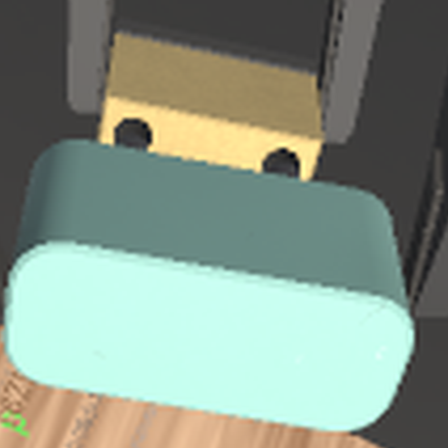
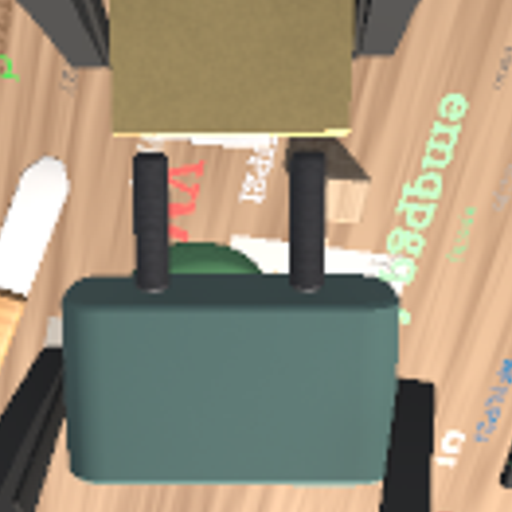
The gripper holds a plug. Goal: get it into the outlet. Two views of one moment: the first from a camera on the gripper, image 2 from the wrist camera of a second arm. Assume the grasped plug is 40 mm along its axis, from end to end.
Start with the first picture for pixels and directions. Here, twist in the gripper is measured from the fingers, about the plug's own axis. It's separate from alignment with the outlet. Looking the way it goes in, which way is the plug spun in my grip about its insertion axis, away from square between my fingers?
Clockwise
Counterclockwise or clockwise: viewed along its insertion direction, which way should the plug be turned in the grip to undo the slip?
It should be turned counterclockwise in the grip.
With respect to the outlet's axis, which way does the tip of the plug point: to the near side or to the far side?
far side
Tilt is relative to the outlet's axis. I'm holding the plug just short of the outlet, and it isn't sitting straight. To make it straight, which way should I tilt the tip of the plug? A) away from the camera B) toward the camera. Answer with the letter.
B
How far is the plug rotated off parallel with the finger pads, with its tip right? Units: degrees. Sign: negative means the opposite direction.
-1.4
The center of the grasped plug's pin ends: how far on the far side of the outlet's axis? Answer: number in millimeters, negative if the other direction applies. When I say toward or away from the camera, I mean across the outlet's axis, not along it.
0.0
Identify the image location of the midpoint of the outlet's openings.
[207, 151]
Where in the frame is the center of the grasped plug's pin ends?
[207, 162]
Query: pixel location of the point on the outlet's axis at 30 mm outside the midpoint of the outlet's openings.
[202, 289]
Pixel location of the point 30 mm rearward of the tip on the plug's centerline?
[206, 294]
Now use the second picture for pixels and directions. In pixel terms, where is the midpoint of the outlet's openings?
[229, 130]
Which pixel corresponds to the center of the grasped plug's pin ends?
[229, 152]
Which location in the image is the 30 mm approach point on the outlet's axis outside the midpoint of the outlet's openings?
[227, 366]
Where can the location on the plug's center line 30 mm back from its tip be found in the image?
[229, 389]
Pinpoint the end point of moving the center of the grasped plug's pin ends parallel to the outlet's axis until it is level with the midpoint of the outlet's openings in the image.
[229, 130]
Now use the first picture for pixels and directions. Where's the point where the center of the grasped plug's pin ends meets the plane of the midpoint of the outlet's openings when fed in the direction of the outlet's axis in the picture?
[207, 152]
